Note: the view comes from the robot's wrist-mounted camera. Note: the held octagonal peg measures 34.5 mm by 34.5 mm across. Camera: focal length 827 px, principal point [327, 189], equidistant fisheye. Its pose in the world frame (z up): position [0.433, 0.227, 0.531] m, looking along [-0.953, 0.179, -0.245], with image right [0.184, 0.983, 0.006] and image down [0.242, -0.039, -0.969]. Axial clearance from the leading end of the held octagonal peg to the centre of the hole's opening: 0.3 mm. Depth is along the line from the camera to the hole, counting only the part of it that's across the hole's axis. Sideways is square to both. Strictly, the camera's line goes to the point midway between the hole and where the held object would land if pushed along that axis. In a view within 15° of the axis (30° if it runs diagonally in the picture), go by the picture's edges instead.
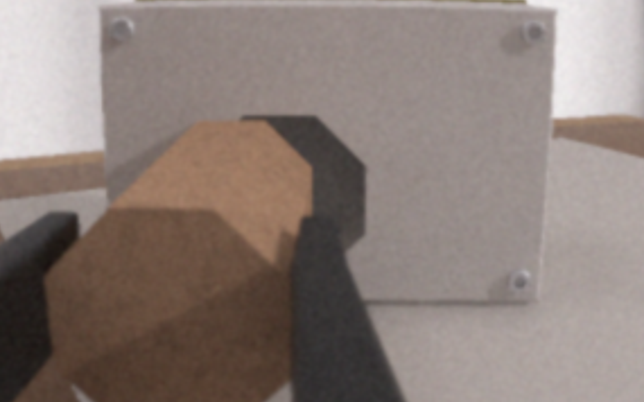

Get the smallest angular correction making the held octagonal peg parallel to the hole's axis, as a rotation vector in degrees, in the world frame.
[0, 0, 0]
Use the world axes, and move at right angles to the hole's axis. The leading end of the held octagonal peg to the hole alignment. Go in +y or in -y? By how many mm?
+y, 10 mm
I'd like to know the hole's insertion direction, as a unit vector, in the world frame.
[-0.98, 0.21, 0.00]
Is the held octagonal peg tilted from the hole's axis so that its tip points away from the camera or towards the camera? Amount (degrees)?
away, 0.3°
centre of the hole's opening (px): [280, 199]
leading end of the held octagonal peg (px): [232, 198]
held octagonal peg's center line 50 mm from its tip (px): [193, 276]
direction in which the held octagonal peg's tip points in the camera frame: [0.02, -0.24, 0.97]
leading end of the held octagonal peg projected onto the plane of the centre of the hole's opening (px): [232, 197]
